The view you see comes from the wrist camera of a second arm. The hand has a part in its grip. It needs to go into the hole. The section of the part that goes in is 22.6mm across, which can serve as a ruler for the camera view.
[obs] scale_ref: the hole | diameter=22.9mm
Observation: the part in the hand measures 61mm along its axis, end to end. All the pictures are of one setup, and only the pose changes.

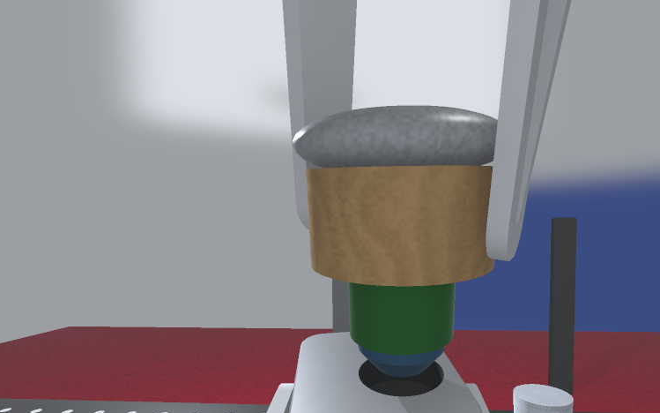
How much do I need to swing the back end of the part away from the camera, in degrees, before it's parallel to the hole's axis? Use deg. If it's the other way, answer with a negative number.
0

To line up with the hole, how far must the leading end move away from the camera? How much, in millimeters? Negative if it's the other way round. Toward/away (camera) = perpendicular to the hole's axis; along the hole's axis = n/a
0.0

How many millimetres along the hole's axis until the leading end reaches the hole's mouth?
2.4 mm

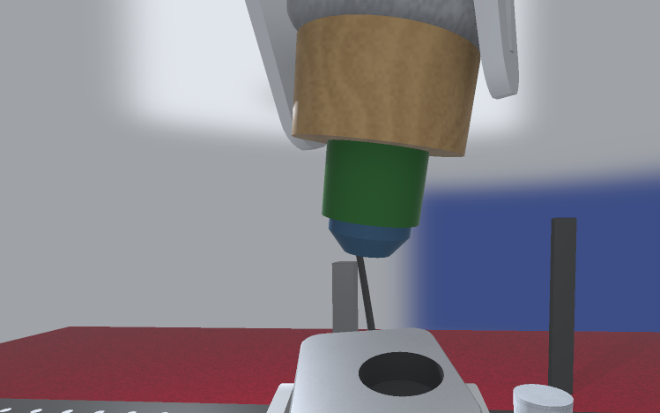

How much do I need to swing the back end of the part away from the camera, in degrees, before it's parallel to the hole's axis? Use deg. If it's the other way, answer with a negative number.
1

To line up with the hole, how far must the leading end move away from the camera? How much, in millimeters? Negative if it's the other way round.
-11.7

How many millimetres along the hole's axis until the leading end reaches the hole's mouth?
30.6 mm

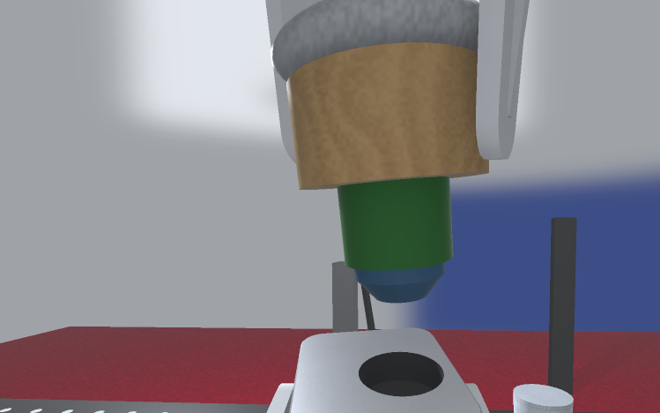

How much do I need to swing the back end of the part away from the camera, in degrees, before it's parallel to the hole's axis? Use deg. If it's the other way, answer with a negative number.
-2

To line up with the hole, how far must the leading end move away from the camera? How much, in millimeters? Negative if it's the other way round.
0.0

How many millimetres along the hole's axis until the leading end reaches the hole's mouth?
21.6 mm

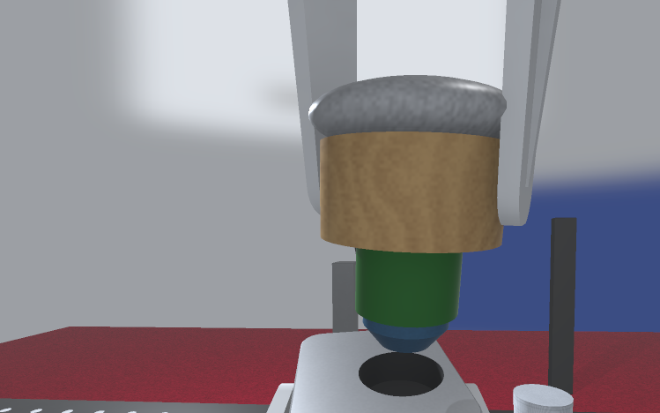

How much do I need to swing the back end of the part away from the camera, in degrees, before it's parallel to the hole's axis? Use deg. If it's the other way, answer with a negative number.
-1

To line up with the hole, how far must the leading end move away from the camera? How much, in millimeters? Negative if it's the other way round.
-1.8

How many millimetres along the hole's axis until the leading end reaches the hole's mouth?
7.9 mm

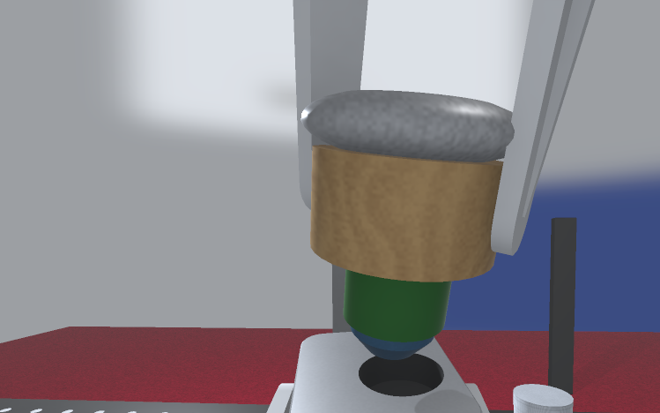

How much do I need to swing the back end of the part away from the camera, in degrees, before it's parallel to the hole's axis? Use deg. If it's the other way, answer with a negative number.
6

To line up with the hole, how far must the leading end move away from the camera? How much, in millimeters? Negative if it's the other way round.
-3.0

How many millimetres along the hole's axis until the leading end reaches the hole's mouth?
6.2 mm

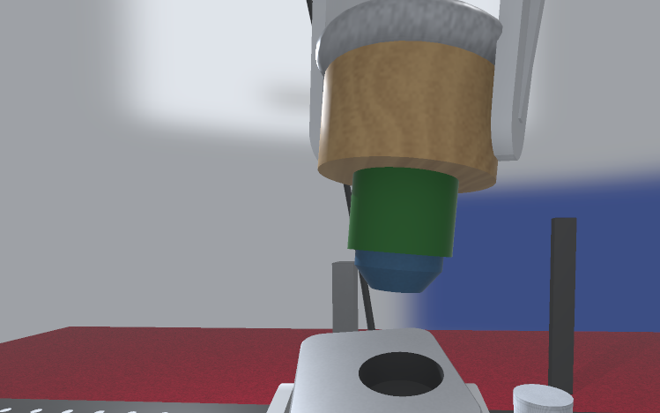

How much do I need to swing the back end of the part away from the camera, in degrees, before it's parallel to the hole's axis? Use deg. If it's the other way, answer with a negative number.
-11

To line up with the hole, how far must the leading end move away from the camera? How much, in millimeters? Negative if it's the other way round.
-1.5

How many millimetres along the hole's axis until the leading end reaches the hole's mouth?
22.6 mm

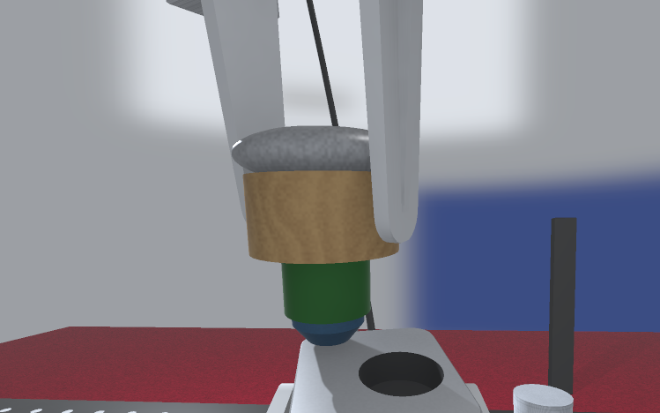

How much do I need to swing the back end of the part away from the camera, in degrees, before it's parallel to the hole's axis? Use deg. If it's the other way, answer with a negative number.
-2

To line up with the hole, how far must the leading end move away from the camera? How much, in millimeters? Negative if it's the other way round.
-20.2

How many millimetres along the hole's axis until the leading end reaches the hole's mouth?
1.5 mm

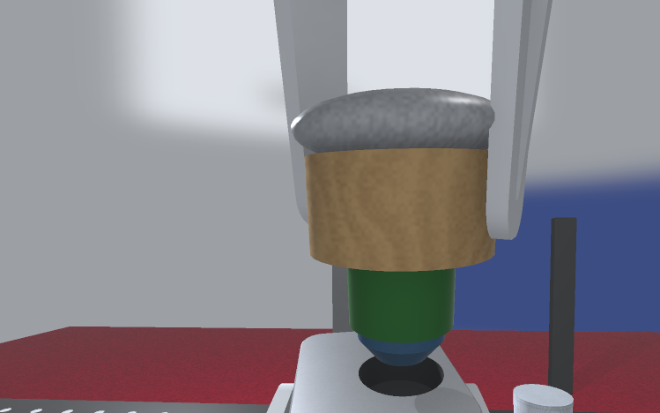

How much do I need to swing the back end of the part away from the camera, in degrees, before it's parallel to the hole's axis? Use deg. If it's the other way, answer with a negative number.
0

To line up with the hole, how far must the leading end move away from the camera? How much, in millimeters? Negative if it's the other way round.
0.0

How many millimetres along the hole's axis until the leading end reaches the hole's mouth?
5.3 mm
